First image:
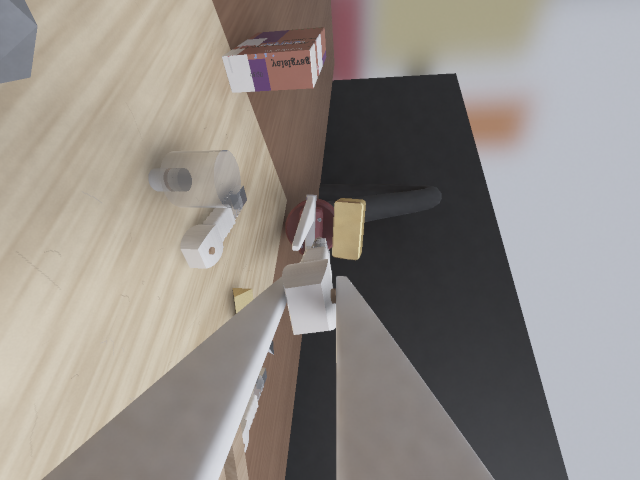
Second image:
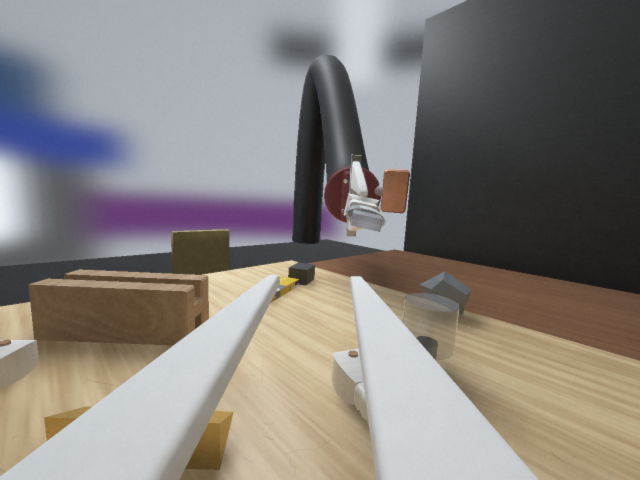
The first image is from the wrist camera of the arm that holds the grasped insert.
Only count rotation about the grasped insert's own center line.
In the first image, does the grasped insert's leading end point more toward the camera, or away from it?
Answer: away

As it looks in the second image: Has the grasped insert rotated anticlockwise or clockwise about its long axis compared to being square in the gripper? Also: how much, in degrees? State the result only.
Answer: clockwise, 9.6°

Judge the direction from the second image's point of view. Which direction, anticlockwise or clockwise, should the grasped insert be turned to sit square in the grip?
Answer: anticlockwise
